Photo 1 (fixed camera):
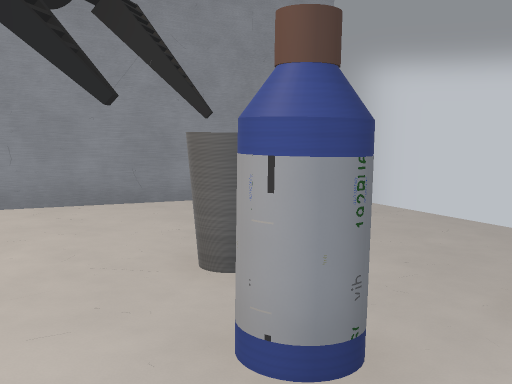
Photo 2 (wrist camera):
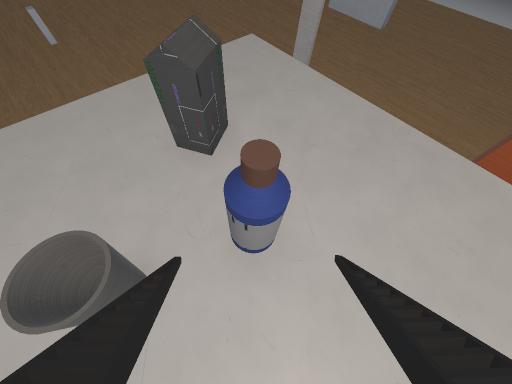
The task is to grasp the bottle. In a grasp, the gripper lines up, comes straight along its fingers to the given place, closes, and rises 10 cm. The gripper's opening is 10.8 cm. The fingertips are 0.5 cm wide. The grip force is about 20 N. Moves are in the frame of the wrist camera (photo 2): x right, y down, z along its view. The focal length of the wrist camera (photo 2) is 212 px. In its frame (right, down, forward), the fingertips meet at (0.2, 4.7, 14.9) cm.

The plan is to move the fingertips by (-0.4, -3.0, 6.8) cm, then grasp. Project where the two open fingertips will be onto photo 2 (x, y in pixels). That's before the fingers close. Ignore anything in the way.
(201, 208) and (306, 209)

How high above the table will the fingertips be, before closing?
6.4 cm

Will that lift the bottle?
Yes
